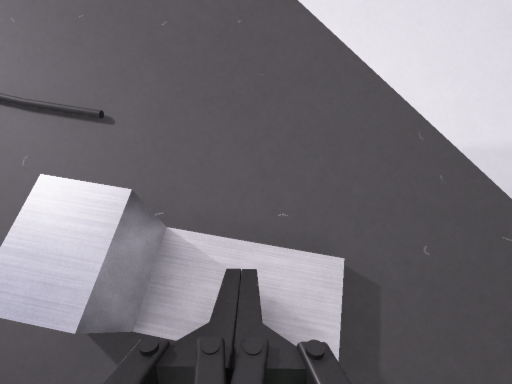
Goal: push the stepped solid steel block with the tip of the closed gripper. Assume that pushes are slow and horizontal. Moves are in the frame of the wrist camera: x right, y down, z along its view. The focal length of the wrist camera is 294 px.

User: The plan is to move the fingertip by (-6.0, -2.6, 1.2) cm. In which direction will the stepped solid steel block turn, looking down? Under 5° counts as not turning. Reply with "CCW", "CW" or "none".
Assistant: CCW

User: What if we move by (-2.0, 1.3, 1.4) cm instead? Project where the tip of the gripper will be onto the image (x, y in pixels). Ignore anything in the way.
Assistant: (196, 308)

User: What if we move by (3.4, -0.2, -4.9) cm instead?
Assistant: (394, 356)

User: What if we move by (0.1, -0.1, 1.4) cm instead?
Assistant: (246, 274)

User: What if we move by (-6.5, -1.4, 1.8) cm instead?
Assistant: (92, 241)

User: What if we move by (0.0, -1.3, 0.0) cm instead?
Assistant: (241, 254)

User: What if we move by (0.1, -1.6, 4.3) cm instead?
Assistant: (248, 230)

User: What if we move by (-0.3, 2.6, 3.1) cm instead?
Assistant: (239, 321)

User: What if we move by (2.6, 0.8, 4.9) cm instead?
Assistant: (295, 273)
